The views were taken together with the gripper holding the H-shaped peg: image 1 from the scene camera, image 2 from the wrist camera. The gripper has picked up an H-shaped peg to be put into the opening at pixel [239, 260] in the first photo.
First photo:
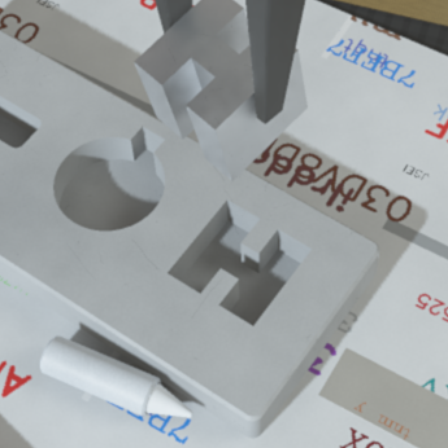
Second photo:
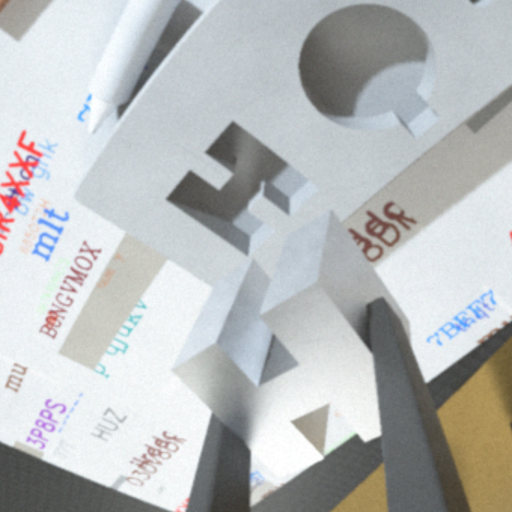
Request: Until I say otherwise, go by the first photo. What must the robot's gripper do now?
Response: Tilt the H-shaped peg's tail end 7° right and 8° away from the camera, pivoting on its leading end. Roll it 11° counterclockwise, as seen from its tail end. Shift the H-shaped peg 23.4 mm toward the camera. Then slide it straight in.
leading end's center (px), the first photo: (231, 112)
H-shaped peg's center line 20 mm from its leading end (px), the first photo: (223, 84)
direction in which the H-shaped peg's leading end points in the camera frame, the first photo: [0.13, 0.40, 0.91]
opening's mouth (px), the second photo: (240, 192)
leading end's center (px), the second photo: (312, 300)
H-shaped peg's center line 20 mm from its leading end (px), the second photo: (304, 343)
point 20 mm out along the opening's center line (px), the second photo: (236, 218)
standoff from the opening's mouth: 63.1 mm
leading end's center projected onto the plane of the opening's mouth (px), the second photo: (306, 196)
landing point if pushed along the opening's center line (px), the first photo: (235, 208)
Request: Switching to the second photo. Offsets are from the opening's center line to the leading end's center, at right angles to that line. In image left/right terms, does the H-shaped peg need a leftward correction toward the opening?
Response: Yes
